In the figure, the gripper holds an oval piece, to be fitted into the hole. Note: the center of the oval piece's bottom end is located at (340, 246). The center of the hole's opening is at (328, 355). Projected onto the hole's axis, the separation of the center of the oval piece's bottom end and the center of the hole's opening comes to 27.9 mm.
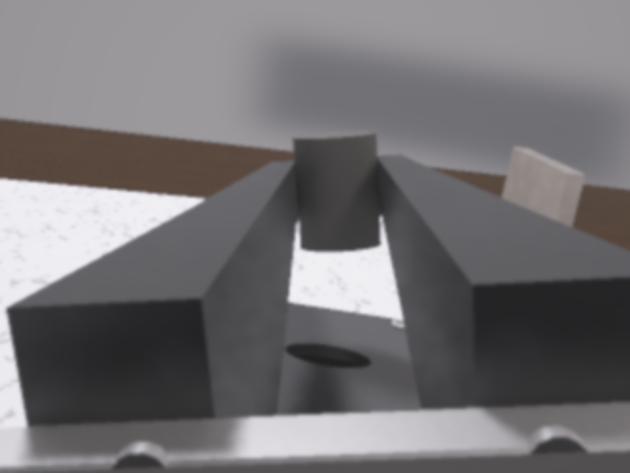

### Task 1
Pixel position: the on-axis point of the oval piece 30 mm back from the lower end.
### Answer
(334, 145)
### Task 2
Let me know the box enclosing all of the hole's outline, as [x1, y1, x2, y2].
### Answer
[285, 342, 370, 368]
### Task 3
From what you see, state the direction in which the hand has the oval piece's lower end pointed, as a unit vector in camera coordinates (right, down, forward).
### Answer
[0.06, 0.99, 0.16]
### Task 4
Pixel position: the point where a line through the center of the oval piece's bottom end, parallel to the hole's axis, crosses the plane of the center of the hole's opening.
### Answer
(326, 332)
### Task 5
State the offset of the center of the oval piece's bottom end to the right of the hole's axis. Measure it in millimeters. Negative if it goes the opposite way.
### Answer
-1.7
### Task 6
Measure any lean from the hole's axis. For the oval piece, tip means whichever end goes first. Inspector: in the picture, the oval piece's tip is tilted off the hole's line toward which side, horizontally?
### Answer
Right
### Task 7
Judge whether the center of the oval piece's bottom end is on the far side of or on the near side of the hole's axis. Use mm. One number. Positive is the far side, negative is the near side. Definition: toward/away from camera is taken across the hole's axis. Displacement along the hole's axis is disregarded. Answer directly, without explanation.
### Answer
12.0
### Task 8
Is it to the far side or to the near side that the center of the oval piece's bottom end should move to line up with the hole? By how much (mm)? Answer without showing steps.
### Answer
Near side, 12.0 mm
